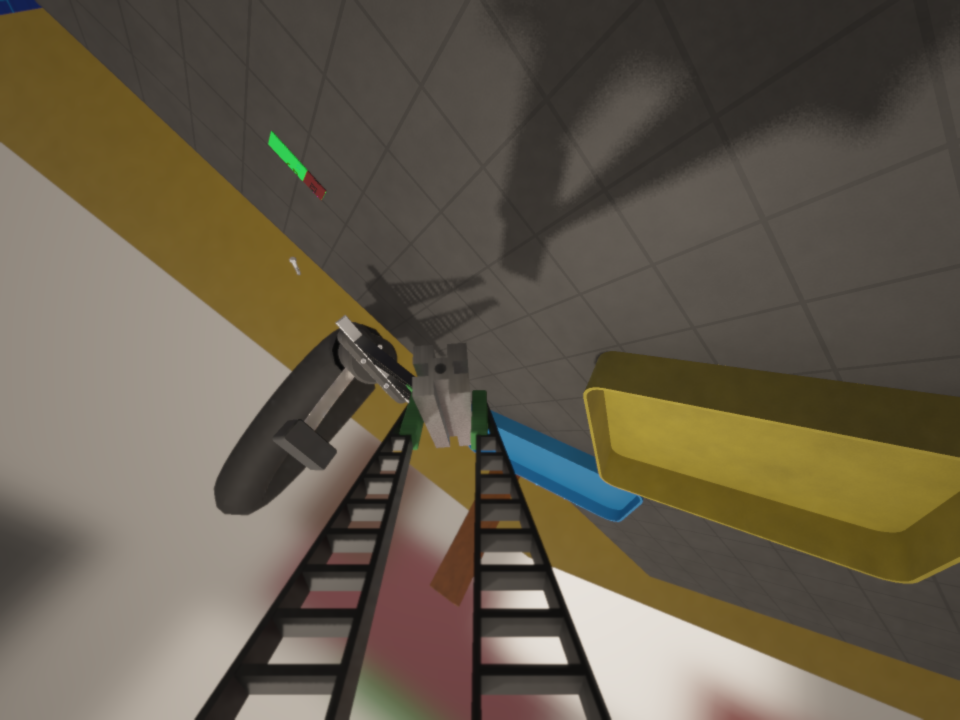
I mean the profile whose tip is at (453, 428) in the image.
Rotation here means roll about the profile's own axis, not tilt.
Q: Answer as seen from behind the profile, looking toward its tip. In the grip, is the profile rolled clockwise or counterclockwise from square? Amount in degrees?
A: 5 degrees counterclockwise
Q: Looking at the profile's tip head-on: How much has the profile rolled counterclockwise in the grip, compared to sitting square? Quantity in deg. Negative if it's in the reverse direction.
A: -5
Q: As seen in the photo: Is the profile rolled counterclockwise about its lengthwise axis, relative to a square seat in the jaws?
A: Yes
